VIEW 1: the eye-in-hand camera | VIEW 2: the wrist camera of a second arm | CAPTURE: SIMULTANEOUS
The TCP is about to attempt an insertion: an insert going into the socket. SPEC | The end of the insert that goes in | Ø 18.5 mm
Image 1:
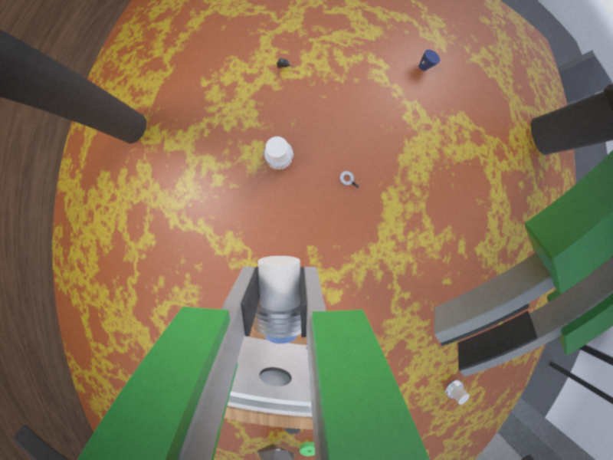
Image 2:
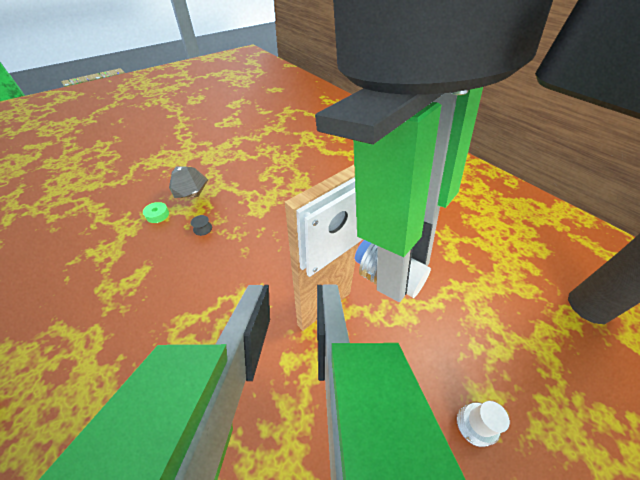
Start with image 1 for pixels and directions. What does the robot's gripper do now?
Tilt the insert's tail end 8.7 deg right and 4.3 deg away from the camera, pivoting on its leading end. Move the insert 8 mm towards the camera. Then slide it straight in.
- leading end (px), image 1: [280, 335]
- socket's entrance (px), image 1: [275, 376]
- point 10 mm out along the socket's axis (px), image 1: [277, 362]
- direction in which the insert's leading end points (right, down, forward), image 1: [0.00, 0.99, 0.13]
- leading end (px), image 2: [362, 249]
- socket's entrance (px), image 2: [338, 222]
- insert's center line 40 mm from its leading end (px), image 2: [415, 279]
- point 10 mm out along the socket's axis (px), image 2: [348, 230]
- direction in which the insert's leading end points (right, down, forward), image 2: [-0.76, -0.45, 0.47]
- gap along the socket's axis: 24 mm
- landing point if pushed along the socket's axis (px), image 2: [337, 229]
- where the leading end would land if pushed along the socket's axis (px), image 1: [275, 368]
